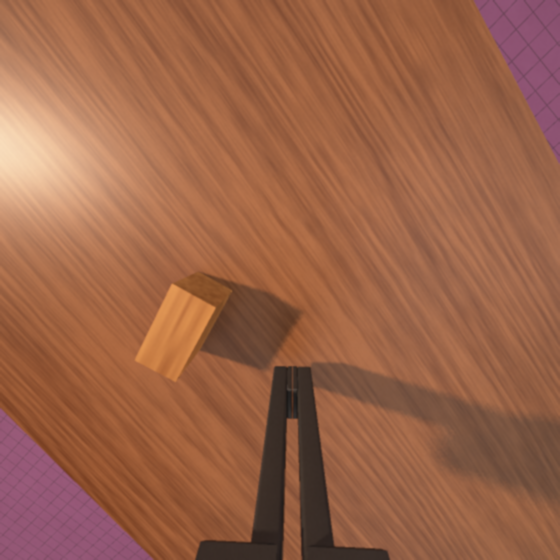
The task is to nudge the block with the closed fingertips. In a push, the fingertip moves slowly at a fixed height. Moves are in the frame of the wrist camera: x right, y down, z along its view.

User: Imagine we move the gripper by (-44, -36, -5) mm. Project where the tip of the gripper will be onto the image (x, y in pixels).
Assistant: (206, 311)

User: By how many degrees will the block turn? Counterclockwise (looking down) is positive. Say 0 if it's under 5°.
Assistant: 32

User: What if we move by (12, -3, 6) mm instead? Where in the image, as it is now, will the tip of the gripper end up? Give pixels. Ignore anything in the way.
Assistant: (313, 369)

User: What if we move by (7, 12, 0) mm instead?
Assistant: (304, 402)

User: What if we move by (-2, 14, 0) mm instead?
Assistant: (288, 405)

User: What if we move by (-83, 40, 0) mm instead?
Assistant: (136, 454)

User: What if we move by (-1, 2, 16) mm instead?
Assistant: (289, 372)

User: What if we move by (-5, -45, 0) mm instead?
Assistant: (283, 293)
